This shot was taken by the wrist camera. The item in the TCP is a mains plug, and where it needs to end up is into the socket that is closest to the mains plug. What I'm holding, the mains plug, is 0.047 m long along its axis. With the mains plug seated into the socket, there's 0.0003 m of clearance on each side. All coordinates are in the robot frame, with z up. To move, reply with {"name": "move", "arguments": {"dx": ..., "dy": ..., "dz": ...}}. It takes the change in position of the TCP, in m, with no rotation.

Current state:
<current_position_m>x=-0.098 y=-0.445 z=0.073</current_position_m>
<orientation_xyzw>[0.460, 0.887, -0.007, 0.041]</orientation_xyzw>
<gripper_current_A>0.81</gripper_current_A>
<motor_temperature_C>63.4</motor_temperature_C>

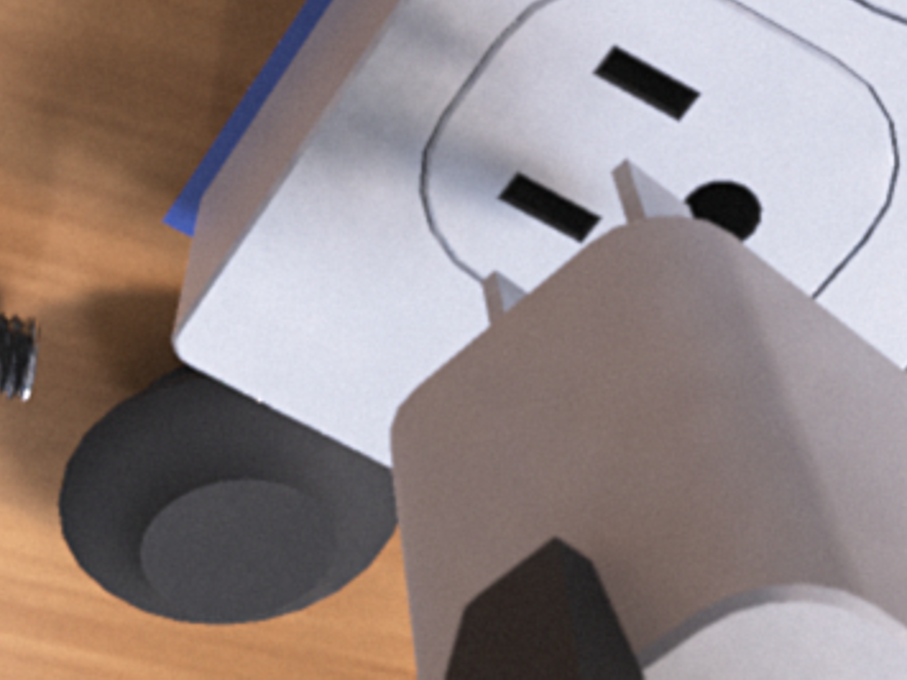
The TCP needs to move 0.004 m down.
{"name": "move", "arguments": {"dx": 0.000, "dy": 0.000, "dz": -0.004}}
